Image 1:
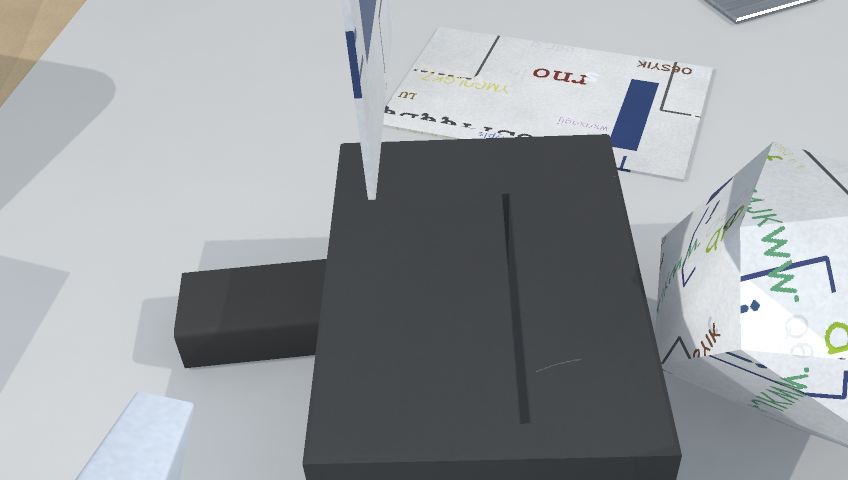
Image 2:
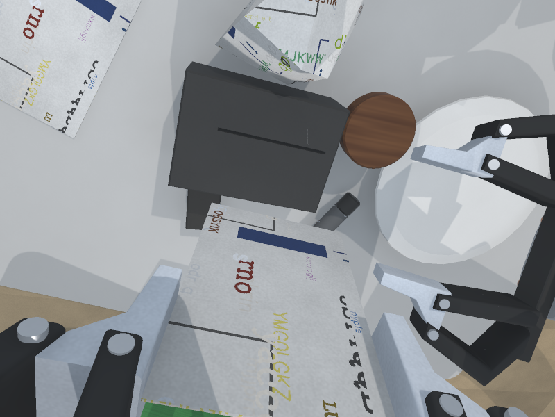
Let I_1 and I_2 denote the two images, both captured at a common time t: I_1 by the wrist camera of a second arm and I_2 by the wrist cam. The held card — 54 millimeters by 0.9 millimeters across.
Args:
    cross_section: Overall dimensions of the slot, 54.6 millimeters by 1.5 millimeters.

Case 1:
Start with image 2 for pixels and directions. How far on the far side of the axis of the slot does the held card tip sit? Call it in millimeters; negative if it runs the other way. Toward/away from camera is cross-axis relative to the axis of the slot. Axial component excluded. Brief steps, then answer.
Image 2: tip at (276, 218), slot at (273, 141)
Image 1: tip at (383, 94), slot at (514, 293)
Let g be the gap along the axis, d the offset away from image 2's camera, and s the offset to the right in image 2
s ≈ -8.7 mm
In image 2 it looks 29.3 mm out along the axis: 0.31 g + 0.95 d + 0.07 s = 29.3
In image 1 it looks 27.8 mm out along the axis: 0.69 g - 0.42 d - 0.59 s = 27.8
Solving: g = 43.4 mm, d = 17.3 mm
Final answer: 17.3

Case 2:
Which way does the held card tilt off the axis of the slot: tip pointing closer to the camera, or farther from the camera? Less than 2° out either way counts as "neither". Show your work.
If it were straight, the held card would be seen about 29° from end-on
It's seen about 28° from end-on
Its tail end leans 29 - 28 = 1° closer to the camera, so its tip points farther from the camera
Final answer: neither

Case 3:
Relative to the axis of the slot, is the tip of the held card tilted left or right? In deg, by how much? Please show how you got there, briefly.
Tip at (276, 218)
50 mm back along its center line: (276, 301)
If it were straight, that would be at (297, 300)
The difference has a component of 20.1 px left
At about 3.48 px/mm, that's 20.1 / 3.48 = 5.8 mm
Its tail end leans asin(5.8 / 50) = 7° that way, so its tip points right
Final answer: 7° right
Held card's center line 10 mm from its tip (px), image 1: (375, 29)
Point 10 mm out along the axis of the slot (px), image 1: (515, 252)
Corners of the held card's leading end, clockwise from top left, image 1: (388, 21), (393, 21), (376, 194), (369, 194)
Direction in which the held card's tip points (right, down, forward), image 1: [0.07, 0.80, 0.59]
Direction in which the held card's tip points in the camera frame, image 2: [0.00, -0.44, 0.90]
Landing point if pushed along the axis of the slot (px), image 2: (266, 178)
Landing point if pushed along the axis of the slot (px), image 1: (403, 303)
